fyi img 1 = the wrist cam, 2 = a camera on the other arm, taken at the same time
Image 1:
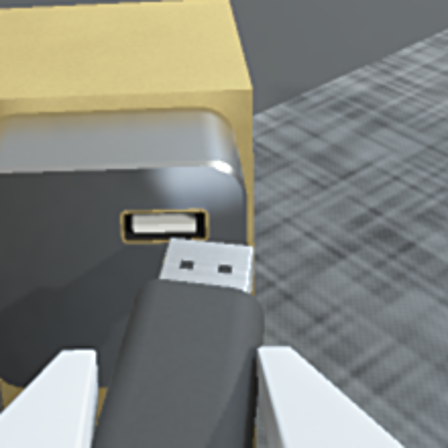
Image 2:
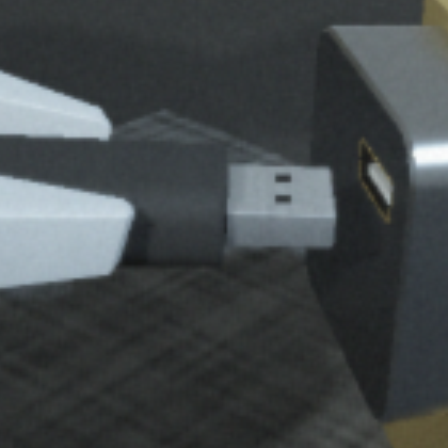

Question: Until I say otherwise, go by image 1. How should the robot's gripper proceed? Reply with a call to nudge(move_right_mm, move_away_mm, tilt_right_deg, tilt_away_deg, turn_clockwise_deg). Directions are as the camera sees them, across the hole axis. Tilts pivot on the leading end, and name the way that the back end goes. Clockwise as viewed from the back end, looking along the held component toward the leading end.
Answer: nudge(-6.6, 0.2, 12, 1, 0)
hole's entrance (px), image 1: (164, 226)
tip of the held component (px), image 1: (211, 254)
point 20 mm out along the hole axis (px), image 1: (168, 321)
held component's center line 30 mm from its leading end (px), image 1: (177, 424)
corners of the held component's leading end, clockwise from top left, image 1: (170, 237), (253, 245), (253, 272), (171, 262)
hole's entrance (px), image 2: (375, 179)
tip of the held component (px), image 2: (331, 207)
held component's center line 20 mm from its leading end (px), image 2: (151, 201)
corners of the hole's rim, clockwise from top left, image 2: (362, 139), (392, 185), (388, 222), (359, 175)
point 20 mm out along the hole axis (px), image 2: (210, 192)
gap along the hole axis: 7.4 mm
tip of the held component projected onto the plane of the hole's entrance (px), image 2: (391, 202)
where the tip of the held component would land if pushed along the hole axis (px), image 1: (207, 222)

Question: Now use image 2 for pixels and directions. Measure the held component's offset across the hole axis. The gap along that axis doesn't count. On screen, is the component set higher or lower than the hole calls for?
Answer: lower

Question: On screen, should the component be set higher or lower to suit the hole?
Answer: higher

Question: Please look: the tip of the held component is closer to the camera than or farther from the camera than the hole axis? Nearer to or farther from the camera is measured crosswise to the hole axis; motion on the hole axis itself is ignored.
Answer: closer

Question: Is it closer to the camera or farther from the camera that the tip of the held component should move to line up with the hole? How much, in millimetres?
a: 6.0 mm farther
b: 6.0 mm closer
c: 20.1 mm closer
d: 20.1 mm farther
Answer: a
